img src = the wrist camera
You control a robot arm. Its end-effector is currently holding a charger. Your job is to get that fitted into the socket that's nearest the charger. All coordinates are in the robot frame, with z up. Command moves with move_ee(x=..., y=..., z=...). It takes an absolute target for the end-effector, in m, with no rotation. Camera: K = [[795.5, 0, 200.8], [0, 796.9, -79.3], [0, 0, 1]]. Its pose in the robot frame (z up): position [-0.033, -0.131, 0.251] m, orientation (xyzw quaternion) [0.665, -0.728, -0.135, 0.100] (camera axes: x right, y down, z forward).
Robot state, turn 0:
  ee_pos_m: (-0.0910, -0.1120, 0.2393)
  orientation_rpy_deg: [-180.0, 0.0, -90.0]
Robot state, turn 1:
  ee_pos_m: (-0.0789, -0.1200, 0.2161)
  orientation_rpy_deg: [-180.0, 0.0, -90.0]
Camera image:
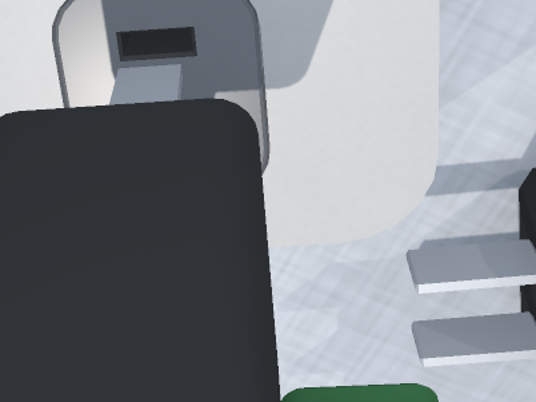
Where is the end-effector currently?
(-0.0789, -0.1200, 0.2161)
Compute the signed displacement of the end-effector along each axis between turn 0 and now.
(0.0121, -0.0080, -0.0232)
